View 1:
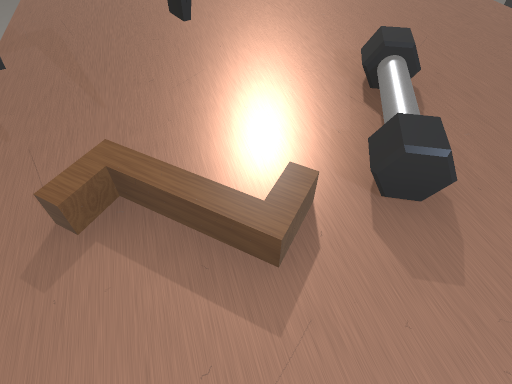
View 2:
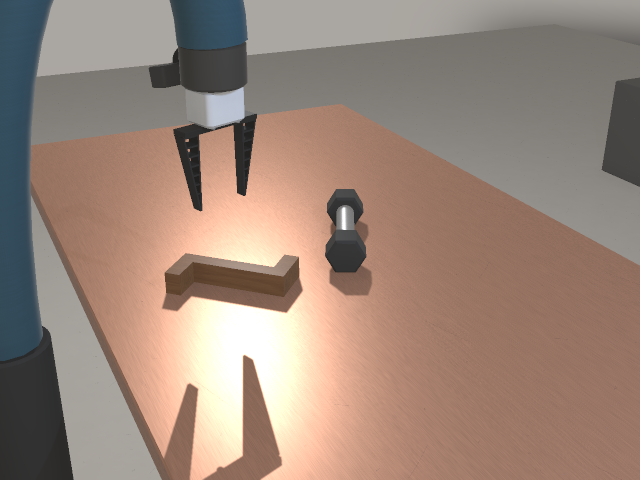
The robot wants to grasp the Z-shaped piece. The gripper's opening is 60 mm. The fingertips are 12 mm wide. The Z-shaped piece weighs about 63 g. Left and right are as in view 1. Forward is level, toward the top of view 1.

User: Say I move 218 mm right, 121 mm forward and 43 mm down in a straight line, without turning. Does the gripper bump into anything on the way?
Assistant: No.
